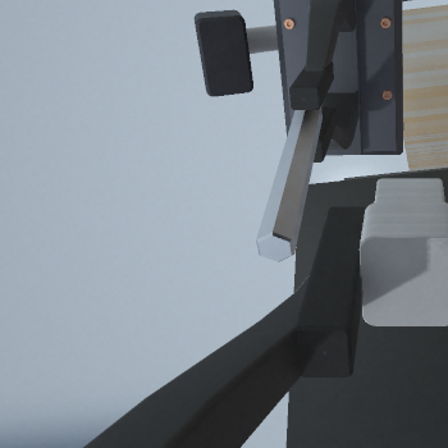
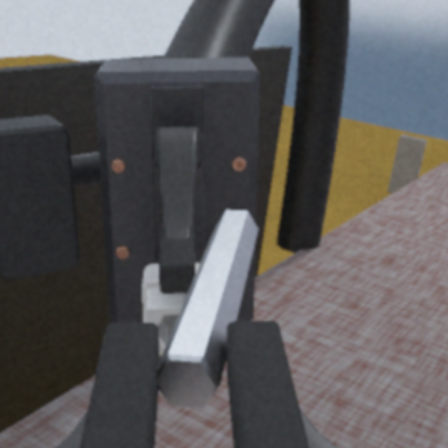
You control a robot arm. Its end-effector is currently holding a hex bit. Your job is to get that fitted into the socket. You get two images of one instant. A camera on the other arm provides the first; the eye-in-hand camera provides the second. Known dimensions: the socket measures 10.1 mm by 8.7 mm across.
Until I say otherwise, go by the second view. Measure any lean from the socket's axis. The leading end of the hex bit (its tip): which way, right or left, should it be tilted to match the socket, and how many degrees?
Left, 10°
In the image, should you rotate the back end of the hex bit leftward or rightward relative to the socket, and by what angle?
Rightward, 10°
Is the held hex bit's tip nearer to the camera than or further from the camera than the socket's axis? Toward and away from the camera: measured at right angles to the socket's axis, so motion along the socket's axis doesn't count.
nearer
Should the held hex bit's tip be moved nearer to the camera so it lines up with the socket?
no
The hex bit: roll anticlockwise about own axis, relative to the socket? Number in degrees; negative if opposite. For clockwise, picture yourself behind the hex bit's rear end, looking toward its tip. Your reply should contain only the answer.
0
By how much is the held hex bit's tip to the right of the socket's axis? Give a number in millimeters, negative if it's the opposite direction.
16.1
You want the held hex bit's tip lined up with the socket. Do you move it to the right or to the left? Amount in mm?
left, 16.1 mm
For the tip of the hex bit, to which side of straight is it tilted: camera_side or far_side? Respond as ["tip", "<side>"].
["tip", "far_side"]
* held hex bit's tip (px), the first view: (275, 249)
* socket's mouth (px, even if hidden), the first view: (409, 211)
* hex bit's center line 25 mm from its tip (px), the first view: (291, 183)
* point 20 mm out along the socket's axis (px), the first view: (409, 169)
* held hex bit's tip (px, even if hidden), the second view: (237, 227)
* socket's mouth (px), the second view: (175, 332)
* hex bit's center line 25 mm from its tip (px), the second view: (222, 270)
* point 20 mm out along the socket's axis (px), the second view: (174, 377)
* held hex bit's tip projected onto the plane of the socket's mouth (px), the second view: (234, 214)
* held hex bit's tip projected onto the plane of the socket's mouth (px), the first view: (266, 270)
